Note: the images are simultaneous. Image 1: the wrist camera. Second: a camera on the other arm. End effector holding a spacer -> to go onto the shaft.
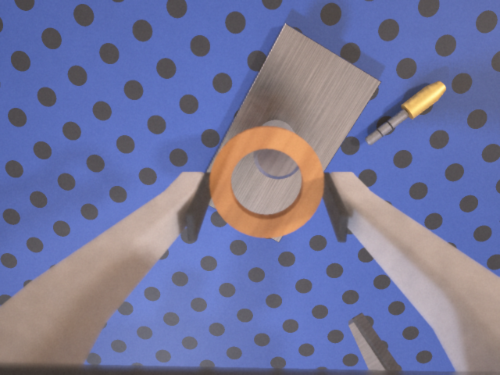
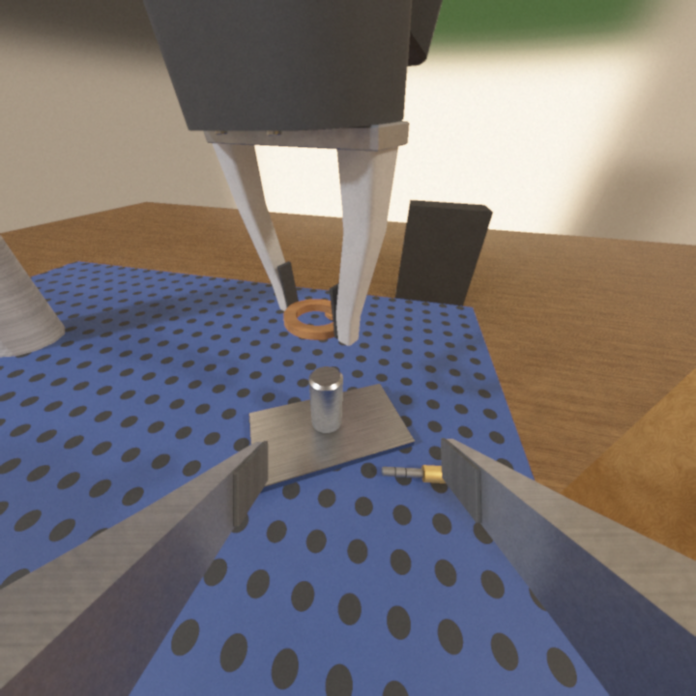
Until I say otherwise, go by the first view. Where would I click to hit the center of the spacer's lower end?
(266,181)
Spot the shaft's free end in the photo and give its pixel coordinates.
(278,155)
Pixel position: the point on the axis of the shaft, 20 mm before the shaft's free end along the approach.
(280,165)
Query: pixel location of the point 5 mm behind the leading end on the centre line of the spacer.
(266,184)
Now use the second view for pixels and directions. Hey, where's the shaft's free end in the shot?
(325,376)
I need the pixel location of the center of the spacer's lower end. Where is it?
(316,321)
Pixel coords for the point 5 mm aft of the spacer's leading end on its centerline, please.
(316,314)
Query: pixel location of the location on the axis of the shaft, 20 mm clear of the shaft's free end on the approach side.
(325,354)
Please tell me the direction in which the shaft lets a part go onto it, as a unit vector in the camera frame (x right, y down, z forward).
[-0.03, 0.79, 0.61]
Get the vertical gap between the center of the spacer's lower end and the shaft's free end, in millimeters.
43.4 mm
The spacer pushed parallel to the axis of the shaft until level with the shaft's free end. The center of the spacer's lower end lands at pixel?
(319,372)
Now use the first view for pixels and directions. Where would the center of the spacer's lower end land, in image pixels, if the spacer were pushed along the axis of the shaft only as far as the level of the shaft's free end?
(265,157)
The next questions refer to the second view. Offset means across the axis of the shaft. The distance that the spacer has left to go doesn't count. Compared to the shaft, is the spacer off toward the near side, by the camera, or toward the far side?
Toward the far side, 4.2 mm.
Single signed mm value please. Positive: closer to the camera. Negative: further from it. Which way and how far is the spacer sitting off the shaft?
-4.2
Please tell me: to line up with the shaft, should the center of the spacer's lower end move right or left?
Right
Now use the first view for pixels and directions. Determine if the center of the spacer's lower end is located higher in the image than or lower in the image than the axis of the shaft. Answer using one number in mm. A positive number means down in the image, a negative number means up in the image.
0.7
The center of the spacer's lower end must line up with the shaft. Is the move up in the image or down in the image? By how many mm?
Up, 0.7 mm
